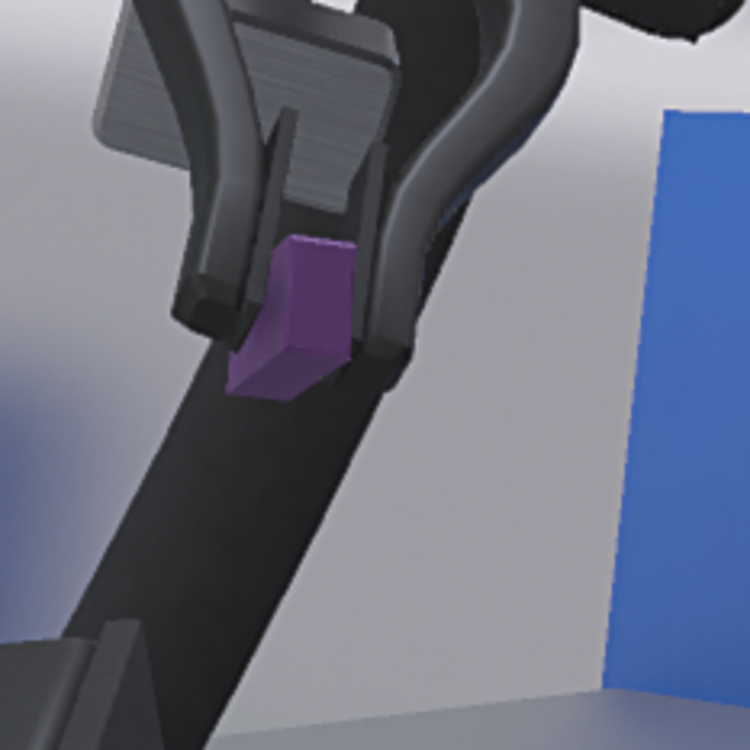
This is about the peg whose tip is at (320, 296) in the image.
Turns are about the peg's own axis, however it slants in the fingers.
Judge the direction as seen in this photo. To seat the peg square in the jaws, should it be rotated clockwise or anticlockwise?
clockwise
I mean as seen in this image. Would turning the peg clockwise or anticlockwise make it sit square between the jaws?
clockwise
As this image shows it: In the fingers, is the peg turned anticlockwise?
yes
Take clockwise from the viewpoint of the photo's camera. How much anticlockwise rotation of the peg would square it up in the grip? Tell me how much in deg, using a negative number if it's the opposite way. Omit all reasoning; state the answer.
-12
